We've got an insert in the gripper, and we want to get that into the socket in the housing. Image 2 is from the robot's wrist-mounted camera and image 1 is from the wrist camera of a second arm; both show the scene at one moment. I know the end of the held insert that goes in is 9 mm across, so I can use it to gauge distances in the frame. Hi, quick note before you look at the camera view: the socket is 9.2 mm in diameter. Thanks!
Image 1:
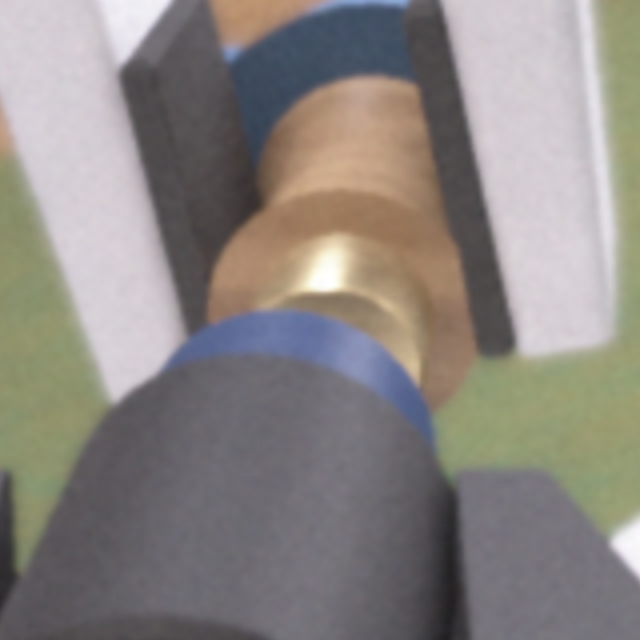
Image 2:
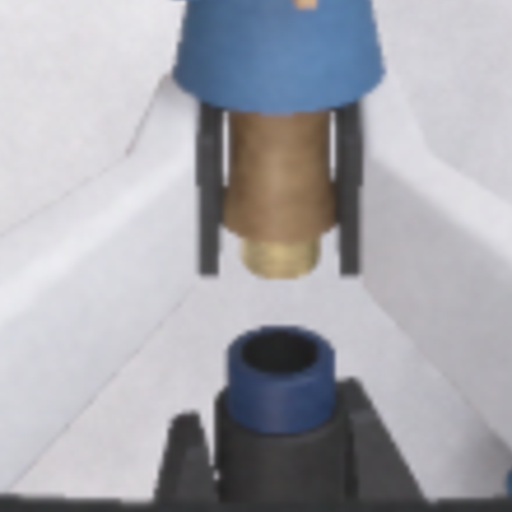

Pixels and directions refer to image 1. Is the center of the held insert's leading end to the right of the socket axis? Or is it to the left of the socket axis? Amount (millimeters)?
1.0 mm right

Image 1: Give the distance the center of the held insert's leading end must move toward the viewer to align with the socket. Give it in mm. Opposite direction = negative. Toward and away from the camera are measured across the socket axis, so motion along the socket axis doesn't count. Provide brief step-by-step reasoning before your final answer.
Image 1: leading end at (330, 371), socket at (288, 443)
Image 2: leading end at (280, 260), socket at (280, 352)
Let g be the gap along the axis, d the offset away from image 1's camera, and s the offset to the right in image 1
s ≈ 1.0 mm
In image 1 it looks 3.8 mm out along the axis: 0.48 g - 0.88 d + 0.01 s = 3.8
In image 2 it looks 10.5 mm out along the axis: 0.83 g + 0.5 d + 0.26 s = 10.5
Solving: g = 11.2 mm, d = 1.8 mm
Final answer: 1.8

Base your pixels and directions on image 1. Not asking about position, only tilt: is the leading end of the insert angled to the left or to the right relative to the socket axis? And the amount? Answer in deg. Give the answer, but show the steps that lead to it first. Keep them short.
Leading end at (330, 371)
30 mm back along its center line: (385, 152)
If it were straight, that would be at (389, 153)
The difference has a component of 3.6 px to the left
At about 16.59 px/mm, that's 3.6 / 16.59 = 0.2 mm
Its rear end leans asin(0.2 / 30) = 0° that way
Final answer: 0°

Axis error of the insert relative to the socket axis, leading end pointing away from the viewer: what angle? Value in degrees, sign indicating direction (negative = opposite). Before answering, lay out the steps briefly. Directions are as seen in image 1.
Leading end at (330, 371)
30 mm back along its center line: (385, 152)
If it were straight, that would be at (389, 153)
The difference has a component of 0.1 px toward the viewer
At about 15.51 px/mm, that's 0.1 / 15.51 = 0.0 mm
Its rear end leans asin(0.0 / 30) = 0° that way
Final answer: 0
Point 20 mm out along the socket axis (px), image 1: (341, 259)
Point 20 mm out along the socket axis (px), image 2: (280, 201)
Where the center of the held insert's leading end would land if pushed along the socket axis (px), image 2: (280, 342)
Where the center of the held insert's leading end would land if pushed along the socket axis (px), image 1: (300, 486)

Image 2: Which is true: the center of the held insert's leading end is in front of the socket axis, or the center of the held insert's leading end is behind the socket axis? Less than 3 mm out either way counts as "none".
none

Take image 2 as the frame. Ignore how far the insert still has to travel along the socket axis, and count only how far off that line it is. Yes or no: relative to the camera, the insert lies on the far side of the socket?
Yes
